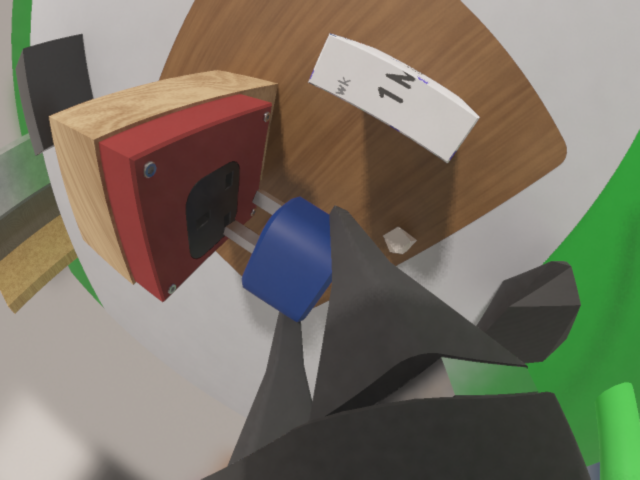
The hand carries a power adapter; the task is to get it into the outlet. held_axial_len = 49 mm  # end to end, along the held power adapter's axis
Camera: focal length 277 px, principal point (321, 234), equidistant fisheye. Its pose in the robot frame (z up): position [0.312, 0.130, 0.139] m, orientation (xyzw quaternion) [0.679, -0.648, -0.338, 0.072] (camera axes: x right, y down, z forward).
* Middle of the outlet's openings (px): (215, 211)
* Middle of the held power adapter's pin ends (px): (237, 220)
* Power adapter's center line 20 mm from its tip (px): (273, 244)
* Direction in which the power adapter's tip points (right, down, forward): [-0.85, -0.53, 0.03]
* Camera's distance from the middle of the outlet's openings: 12.2 cm
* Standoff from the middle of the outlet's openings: 7.5 mm
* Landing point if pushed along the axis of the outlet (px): (224, 214)
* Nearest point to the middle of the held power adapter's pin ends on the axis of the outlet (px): (228, 217)

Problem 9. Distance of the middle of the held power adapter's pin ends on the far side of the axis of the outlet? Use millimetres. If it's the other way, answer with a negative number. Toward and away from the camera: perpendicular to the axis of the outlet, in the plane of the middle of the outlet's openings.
9.5

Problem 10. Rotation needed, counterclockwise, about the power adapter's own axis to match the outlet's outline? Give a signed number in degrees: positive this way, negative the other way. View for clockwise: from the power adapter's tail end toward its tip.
13

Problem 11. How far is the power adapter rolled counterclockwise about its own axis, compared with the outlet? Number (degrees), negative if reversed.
-13

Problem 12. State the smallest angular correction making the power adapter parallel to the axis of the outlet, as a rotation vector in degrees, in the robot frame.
[0, 0, 10]

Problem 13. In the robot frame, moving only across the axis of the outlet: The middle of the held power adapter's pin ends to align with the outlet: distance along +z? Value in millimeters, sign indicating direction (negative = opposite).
7.2

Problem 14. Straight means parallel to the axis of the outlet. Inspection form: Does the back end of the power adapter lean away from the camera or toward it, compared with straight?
The back end leans 7° away from the camera.

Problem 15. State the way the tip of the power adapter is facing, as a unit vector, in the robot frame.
[0.48, 0.88, 0.00]

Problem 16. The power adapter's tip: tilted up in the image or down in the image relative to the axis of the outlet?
Up

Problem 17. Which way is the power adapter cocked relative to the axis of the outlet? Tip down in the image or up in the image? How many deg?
7 deg up
